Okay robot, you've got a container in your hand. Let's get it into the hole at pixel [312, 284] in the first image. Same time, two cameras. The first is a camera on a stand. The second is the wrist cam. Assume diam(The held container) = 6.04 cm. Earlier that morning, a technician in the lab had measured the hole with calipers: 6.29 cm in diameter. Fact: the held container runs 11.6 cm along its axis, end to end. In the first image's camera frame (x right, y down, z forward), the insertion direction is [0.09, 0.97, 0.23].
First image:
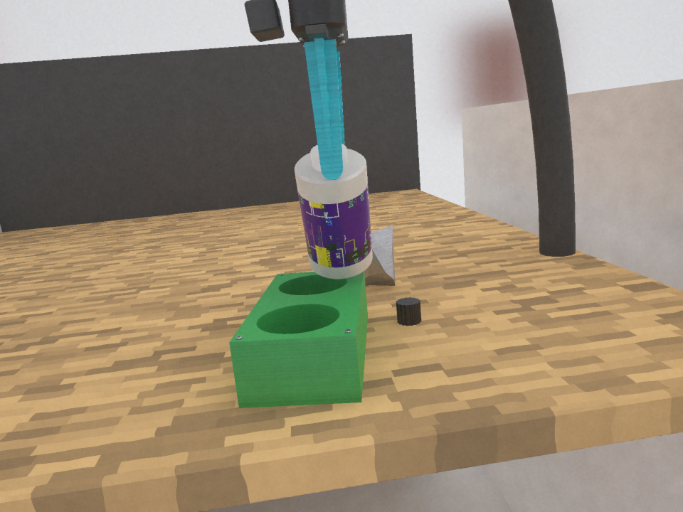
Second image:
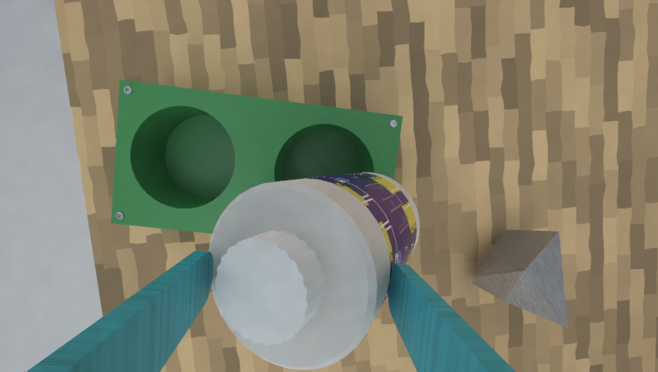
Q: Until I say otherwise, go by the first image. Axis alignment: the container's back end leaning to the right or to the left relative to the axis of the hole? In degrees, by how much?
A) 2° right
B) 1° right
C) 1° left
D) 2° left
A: D
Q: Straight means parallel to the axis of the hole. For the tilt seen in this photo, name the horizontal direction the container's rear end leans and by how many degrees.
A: Left, 2°
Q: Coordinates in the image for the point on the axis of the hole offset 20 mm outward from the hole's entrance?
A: [310, 263]
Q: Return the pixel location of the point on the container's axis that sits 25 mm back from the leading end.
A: [338, 238]
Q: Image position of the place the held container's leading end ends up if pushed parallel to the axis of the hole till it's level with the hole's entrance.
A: [342, 273]
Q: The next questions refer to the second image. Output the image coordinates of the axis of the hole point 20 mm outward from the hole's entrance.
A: [325, 176]
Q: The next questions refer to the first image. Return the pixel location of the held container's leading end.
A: [341, 259]
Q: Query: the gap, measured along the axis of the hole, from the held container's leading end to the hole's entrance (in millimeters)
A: 13.9
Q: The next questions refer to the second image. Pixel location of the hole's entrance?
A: [324, 174]
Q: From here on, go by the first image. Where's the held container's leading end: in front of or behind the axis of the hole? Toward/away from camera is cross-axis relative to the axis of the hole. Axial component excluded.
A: behind
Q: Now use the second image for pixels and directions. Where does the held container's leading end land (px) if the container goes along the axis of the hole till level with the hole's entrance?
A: [364, 218]
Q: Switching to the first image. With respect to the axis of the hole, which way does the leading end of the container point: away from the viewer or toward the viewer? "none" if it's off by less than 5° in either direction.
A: away
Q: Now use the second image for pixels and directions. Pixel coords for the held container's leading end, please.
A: [368, 222]
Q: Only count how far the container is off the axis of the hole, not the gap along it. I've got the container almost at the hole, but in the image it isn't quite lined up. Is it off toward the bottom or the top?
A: bottom
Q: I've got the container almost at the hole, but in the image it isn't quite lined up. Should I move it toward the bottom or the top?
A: top
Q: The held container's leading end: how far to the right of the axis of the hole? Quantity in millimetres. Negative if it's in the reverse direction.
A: 25.6
